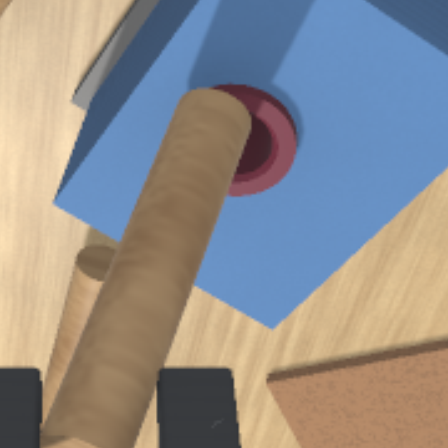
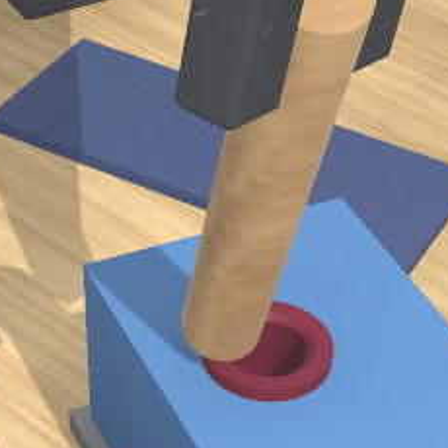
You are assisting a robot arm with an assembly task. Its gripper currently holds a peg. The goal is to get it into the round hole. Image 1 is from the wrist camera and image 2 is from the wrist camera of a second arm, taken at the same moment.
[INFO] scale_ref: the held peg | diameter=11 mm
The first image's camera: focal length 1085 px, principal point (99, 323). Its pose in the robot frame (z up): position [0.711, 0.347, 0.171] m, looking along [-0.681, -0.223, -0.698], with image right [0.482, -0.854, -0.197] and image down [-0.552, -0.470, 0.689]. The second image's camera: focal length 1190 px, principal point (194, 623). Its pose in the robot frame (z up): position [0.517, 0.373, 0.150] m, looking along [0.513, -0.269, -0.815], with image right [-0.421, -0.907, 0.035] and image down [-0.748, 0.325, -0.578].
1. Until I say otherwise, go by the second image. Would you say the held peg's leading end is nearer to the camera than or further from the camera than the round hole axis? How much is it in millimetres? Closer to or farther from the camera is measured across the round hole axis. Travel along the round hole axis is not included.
0 mm
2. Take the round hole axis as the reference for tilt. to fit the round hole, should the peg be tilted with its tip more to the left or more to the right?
right
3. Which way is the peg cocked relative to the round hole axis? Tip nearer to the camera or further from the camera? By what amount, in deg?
further, 15°
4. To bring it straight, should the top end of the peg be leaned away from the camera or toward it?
Lean it 15 degrees away from the camera.
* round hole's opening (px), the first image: (232, 146)
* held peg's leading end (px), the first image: (213, 116)
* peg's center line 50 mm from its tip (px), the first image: (96, 416)
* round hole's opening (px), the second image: (267, 343)
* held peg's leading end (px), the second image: (220, 326)
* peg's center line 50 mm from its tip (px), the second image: (305, 37)
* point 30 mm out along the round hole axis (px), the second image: (289, 148)
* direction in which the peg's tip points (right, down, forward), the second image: [-0.15, 0.34, 0.93]
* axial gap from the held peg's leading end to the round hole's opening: 2 mm
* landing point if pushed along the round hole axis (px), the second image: (220, 337)
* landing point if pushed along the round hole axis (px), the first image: (215, 109)
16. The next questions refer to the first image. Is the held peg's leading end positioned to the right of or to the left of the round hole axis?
left
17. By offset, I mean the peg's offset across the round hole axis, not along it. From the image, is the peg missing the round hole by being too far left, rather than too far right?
Yes
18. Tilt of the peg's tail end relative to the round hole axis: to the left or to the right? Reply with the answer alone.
left
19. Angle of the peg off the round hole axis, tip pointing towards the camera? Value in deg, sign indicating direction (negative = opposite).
15
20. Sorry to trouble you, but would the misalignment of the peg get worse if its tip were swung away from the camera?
No
